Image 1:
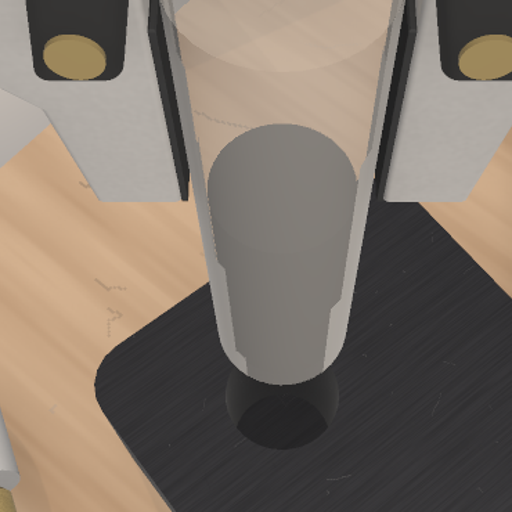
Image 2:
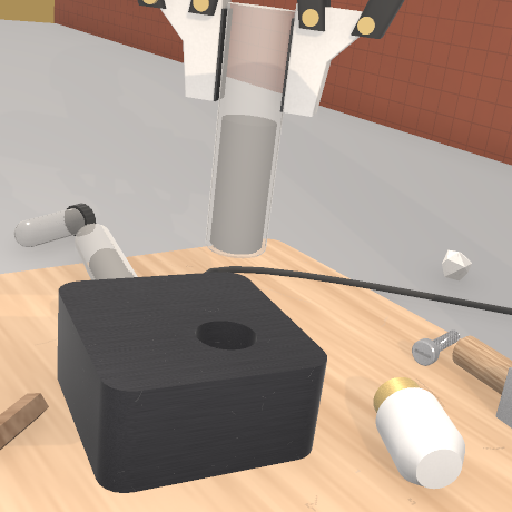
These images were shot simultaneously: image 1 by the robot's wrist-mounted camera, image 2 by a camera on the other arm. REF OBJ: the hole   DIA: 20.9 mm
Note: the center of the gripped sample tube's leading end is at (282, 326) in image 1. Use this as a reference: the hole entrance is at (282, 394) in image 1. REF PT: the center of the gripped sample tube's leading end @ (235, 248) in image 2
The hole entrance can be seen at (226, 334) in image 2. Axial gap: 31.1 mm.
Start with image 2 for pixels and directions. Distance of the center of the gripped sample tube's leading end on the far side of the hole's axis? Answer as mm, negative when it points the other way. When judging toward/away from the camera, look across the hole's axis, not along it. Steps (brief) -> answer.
Image 2: leading end at (235, 248), hole at (226, 334)
Image 1: leading end at (282, 326), hole at (282, 394)
Let g be the gap along the axis, d the offset away from image 2's camera, and s the offset to the right in image 2
s ≈ -0.2 mm
In image 2 it looks 27.5 mm out along the axis: 0.89 g + 0.45 d = 27.5
In image 1 it looks 10.2 mm out along the axis: 0.31 g - 0.93 d - 0.21 s = 10.2
Solving: g = 31.2 mm, d = -0.5 mm
=> -0.5
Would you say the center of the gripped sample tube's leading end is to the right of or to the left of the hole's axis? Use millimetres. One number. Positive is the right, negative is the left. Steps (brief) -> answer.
Leading end at (235, 248), hole at (226, 334)
Gap along the axis ≈ 31.1 mm
Pushed straight in, it lands at (225, 335)
Its miss has a component of 0.5 px to the left
Scale that way ≈ 3.01 px/mm
Offset = 0.5 / 3.01 = 0.2 mm
=> -0.2
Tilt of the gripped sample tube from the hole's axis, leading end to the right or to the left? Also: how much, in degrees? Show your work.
Leading end at (235, 248)
50 mm back along its center line: (253, 88)
If it were straight, that would be at (253, 88)
The difference has a component of 0.0 px to the right
At about 3.43 px/mm, that's 0.0 / 3.43 = 0.0 mm
Its top leans asin(0.0 / 50) = 0° that way
=> 0°
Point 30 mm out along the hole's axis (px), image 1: (282, 333)
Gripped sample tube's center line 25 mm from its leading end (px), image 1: (282, 251)
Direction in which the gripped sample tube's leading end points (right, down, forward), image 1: [0.00, 0.39, 0.92]
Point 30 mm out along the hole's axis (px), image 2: (235, 251)
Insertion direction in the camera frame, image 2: [-0.12, 0.92, 0.37]
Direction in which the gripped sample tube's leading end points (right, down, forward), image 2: [-0.12, 0.92, 0.37]
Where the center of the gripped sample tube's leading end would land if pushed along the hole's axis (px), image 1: (282, 390)
